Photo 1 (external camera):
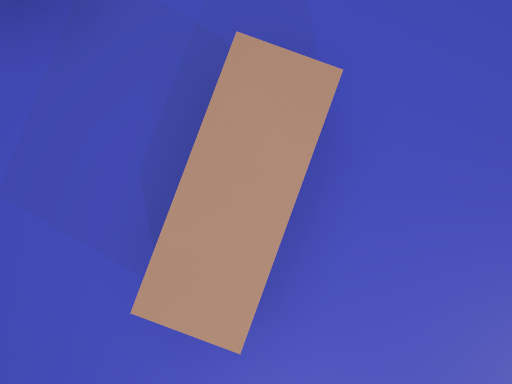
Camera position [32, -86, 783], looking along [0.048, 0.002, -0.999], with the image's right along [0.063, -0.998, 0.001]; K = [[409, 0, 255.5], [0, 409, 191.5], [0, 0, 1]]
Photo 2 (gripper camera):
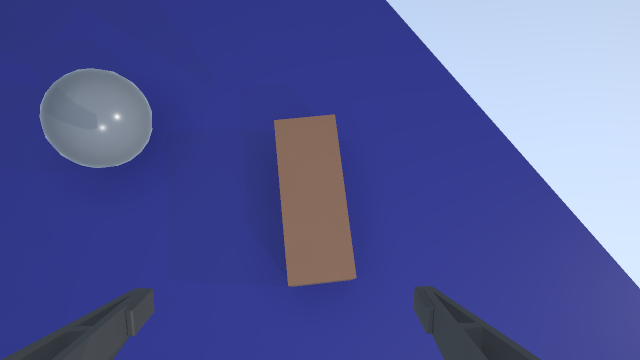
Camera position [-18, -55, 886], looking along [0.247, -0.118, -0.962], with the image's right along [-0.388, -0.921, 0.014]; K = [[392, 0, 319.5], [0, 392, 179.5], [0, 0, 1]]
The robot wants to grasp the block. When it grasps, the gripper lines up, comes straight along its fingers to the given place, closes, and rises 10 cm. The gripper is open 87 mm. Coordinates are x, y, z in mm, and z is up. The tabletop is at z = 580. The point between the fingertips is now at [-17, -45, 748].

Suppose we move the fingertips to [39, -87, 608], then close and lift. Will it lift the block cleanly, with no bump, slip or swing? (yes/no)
yes

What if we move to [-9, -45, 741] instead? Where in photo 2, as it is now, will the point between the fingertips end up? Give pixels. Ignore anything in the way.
[277, 278]

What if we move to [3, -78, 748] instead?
[349, 208]
